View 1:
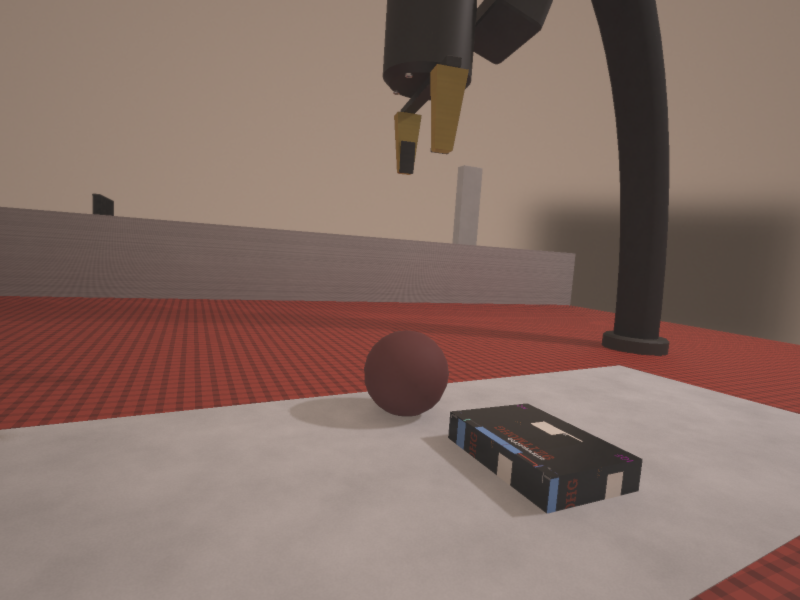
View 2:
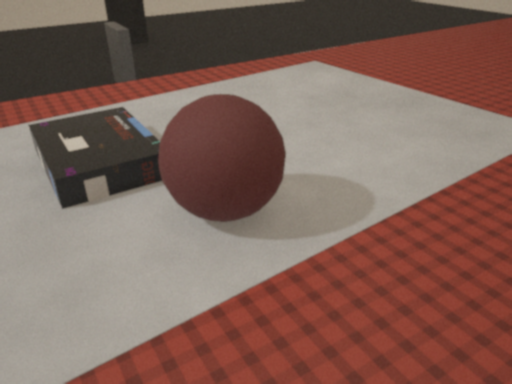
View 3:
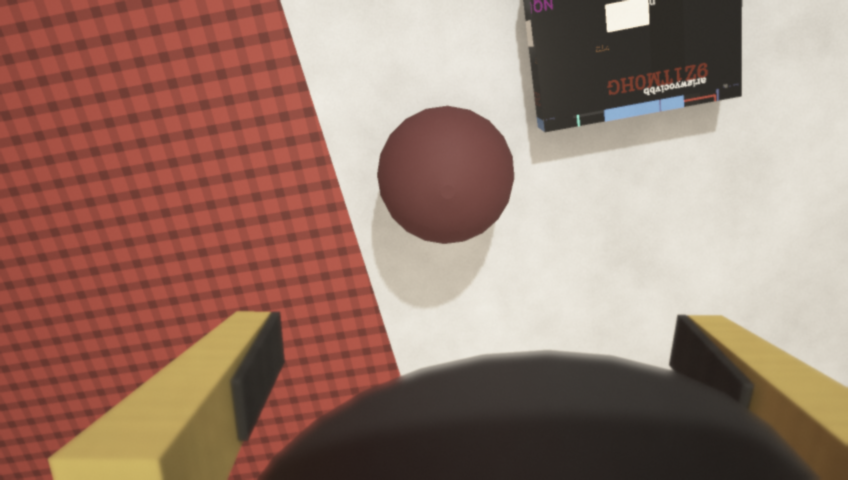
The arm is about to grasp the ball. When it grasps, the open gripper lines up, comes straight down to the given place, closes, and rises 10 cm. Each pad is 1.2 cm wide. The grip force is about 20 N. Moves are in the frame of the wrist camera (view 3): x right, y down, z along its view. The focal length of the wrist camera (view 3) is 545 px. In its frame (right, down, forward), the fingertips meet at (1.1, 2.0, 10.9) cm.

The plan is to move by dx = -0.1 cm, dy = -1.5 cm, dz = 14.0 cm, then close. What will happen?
It slips out as the fingers close.
